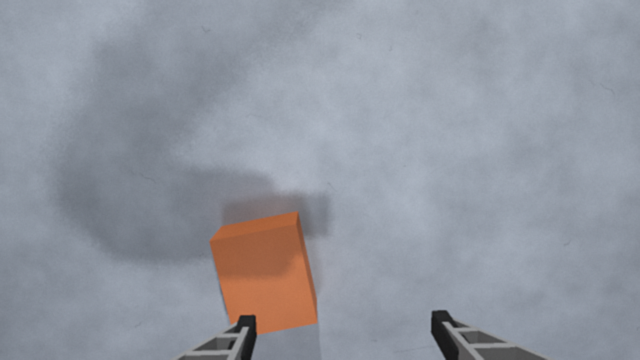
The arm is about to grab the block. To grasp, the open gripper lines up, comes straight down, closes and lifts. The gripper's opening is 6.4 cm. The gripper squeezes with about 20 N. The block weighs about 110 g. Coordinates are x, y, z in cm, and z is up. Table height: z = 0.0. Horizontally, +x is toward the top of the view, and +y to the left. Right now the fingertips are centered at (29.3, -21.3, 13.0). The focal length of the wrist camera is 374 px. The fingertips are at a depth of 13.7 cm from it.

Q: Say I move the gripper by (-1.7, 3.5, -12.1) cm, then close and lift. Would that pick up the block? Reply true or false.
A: false

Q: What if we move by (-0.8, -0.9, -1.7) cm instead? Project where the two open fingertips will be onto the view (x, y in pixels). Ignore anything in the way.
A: (285, 320) and (438, 316)

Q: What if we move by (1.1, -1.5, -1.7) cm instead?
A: (299, 278) and (456, 275)

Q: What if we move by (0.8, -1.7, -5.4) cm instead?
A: (305, 251) and (431, 248)

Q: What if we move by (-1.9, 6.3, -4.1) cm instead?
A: (139, 317) and (272, 314)

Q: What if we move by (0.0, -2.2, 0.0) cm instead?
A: (317, 325) and (490, 321)

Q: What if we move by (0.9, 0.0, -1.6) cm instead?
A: (261, 283) and (419, 279)
